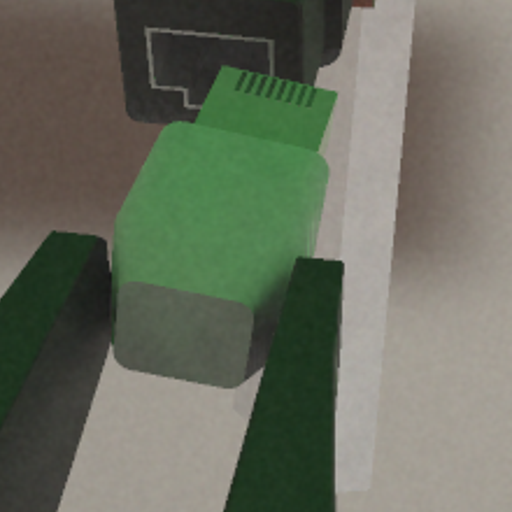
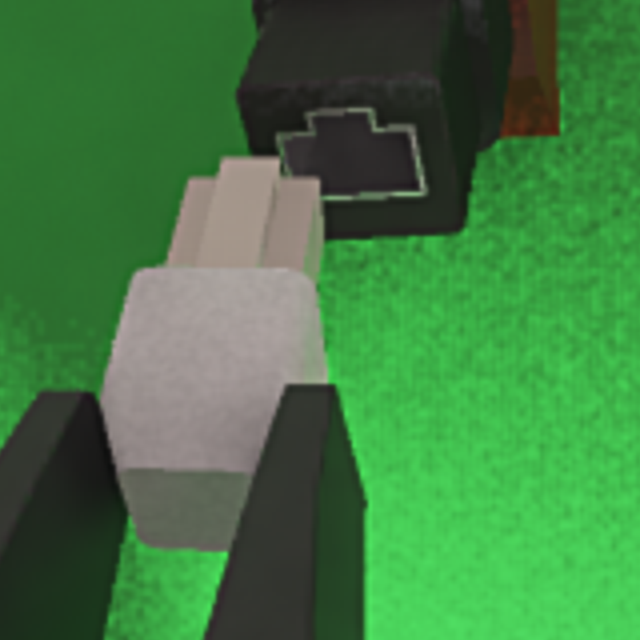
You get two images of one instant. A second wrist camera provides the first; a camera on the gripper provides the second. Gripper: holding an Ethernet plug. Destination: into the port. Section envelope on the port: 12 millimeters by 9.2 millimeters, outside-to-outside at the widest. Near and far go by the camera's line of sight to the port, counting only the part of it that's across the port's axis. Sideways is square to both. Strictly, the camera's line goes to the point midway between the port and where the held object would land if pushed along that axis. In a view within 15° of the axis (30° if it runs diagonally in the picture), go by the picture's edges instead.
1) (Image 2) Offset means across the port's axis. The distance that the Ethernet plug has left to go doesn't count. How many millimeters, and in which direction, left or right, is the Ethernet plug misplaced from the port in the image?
7.0 mm, left
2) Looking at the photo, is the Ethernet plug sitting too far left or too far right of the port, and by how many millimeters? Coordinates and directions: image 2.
Too far left, 7.0 mm
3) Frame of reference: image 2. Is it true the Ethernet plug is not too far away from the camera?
No
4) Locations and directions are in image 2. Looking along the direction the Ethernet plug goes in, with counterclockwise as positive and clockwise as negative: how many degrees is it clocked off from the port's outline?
-7.5°
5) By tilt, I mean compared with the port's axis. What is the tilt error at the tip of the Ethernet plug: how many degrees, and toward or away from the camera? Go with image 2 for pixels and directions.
2.1° toward the camera
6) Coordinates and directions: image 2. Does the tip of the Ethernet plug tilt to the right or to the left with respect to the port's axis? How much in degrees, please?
Left, 4.0°
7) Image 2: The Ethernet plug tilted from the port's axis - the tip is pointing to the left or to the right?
Left
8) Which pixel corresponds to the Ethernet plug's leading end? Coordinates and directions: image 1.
(277, 103)
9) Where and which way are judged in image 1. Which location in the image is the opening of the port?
(211, 63)
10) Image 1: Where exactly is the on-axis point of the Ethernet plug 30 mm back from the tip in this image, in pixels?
(196, 303)
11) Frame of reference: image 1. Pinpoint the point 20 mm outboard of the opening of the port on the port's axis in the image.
(164, 190)
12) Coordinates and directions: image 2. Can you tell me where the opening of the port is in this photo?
(351, 164)
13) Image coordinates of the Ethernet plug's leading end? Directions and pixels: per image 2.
(258, 204)
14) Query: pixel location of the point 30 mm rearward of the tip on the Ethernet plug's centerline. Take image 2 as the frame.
(204, 470)
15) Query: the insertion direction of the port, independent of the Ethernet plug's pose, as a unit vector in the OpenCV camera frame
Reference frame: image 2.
[0.00, -0.64, 0.77]
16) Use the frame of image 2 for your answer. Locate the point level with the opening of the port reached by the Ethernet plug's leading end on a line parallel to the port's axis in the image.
(270, 167)
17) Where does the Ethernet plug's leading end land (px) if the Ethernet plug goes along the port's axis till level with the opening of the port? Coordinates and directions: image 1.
(286, 72)
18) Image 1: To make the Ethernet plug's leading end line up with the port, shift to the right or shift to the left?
Left
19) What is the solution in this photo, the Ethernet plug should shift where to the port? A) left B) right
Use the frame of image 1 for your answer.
A
